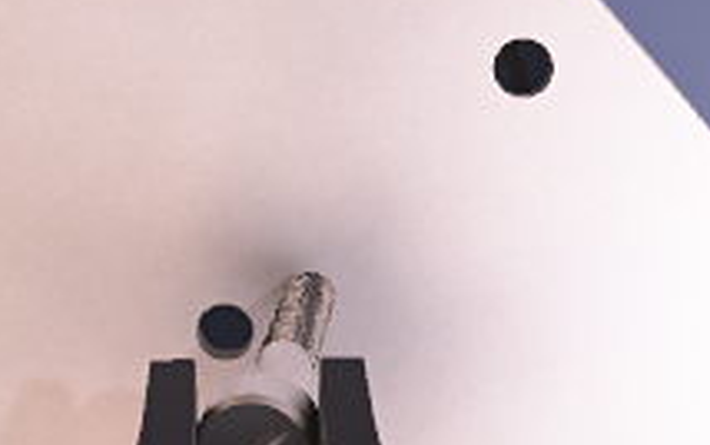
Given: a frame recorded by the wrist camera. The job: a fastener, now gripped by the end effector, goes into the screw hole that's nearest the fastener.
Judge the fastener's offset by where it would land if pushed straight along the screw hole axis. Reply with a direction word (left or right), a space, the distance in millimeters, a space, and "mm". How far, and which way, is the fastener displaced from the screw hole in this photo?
right 8.7 mm
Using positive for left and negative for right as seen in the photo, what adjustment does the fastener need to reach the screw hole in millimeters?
+8.7 mm
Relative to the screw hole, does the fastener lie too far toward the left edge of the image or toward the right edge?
It lies too far toward the right edge.
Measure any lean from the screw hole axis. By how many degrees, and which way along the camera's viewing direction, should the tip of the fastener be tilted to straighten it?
5° away from the camera
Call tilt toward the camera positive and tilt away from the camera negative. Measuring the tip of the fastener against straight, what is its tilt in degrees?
+5°
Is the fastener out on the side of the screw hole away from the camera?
No
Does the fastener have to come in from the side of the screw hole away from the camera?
No
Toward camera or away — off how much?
7.0 mm toward the camera.
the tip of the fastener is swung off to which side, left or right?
right
